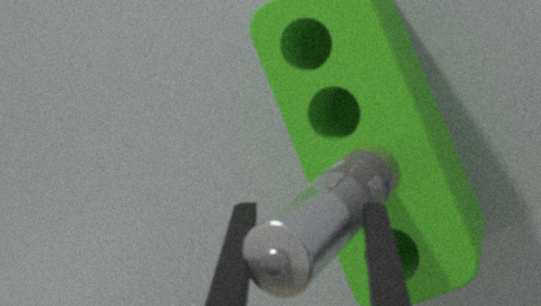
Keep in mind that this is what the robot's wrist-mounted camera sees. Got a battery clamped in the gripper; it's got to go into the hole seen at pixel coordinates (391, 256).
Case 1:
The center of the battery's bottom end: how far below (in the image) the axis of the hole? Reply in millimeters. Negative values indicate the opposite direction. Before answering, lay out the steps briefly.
Tip at (372, 172), hole at (391, 256)
Gap along the axis ≈ 31.8 mm
Pushed straight in, it lands at (392, 152)
Its miss has a component of 103.8 px up in the image
Scale that way ≈ 3.61 px/mm
Offset = 103.8 / 3.61 = 28.8 mm
Answer: -28.8
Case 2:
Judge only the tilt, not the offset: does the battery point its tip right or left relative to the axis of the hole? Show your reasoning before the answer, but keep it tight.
Tip at (372, 172)
50 mm back along its center line: (276, 261)
If it were straight, that would be at (323, 221)
The difference has a component of 49.5 px left
At about 5.49 px/mm, that's 49.5 / 5.49 = 9.0 mm
Its tail end leans asin(9.0 / 50) = 10° that way, so its tip points right
Answer: right
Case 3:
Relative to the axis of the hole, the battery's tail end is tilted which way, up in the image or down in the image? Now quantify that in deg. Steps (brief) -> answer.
Tip at (372, 172)
50 mm back along its center line: (276, 261)
If it were straight, that would be at (323, 221)
The difference has a component of 45.0 px down in the image
At about 5.72 px/mm, that's 45.0 / 5.72 = 7.9 mm
Its tail end leans asin(7.9 / 50) = 9° that way, so its tip points up in the image
Answer: 9 degrees down
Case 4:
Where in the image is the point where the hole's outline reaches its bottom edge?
(391, 284)
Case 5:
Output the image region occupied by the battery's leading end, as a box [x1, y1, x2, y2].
[345, 143, 401, 200]
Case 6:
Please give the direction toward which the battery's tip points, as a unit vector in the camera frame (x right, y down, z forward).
[0.37, -0.12, 0.92]
